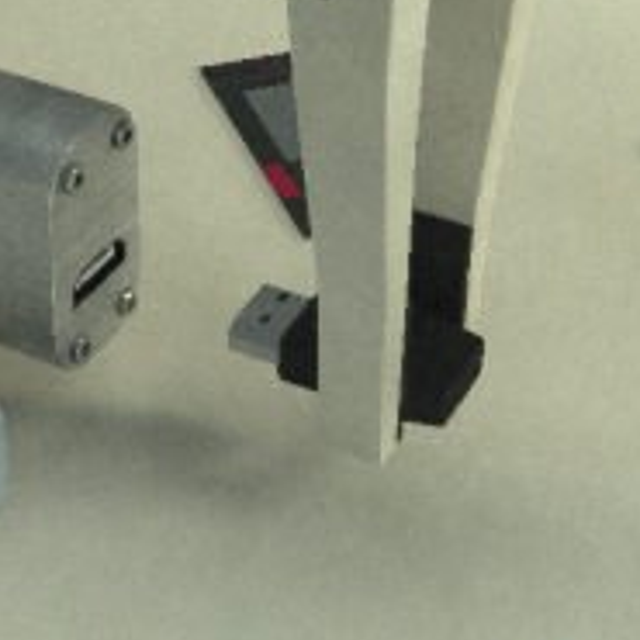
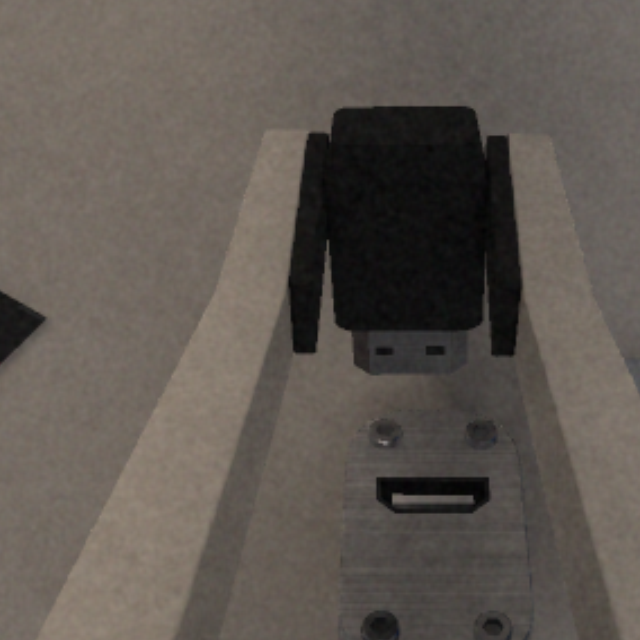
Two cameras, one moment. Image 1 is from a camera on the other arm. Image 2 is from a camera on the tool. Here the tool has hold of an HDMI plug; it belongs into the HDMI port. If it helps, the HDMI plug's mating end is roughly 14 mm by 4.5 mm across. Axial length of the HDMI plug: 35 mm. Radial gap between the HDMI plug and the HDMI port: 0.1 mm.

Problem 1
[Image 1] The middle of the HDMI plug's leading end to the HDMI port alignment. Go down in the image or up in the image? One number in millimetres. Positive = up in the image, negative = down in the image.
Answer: -1.3
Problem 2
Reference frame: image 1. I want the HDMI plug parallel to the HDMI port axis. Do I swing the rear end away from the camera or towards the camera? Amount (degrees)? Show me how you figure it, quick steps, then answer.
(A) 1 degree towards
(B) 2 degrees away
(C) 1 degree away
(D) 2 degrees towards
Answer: If it were straight, the HDMI plug would be seen about 68° from end-on
It's seen about 70° from end-on
Its rear end leans 70 - 68 = 2° away from the camera, so its leading end points towards the camera
Answer: D
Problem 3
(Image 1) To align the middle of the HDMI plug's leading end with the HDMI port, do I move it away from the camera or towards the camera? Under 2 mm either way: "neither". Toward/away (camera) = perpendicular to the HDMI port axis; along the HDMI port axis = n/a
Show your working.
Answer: Image 1: leading end at (248, 311), HDMI port at (99, 269)
Image 2: leading end at (410, 362), HDMI port at (433, 495)
Let g be the gap along the axis, d the offset away from image 1's camera, and s the offset downward in image 1
s ≈ -1.3 mm
In image 1 it looks 23.2 mm out along the axis: 0.9 g + 0.44 d = 23.2
In image 2 it looks -3.5 mm across the axis (right is positive): -0.79 d + 0.62 s = -3.5
Solving: g = 24.1 mm, d = 3.4 mm
Answer: towards
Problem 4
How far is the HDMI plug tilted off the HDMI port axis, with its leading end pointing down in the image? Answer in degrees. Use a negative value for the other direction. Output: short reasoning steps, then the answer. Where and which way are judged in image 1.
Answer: Leading end at (248, 311)
30 mm back along its center line: (431, 372)
If it were straight, that would be at (429, 373)
The difference has a component of 2.0 px up in the image
At about 6.88 px/mm, that's 2.0 / 6.88 = 0.3 mm
Its rear end leans asin(0.3 / 30) = 1° that way, so its leading end points down in the image
Answer: 1
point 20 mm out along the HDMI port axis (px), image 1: (212, 308)
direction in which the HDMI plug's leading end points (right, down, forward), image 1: [-0.88, -0.30, 0.36]
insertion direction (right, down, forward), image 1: [-0.86, -0.31, 0.40]
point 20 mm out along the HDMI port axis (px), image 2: (437, 393)
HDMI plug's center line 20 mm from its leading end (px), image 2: (407, 236)
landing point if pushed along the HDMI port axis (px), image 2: (407, 487)
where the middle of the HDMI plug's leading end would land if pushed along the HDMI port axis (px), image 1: (111, 264)
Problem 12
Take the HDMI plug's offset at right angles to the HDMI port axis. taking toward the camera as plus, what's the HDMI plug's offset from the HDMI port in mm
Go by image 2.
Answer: -1.1 mm
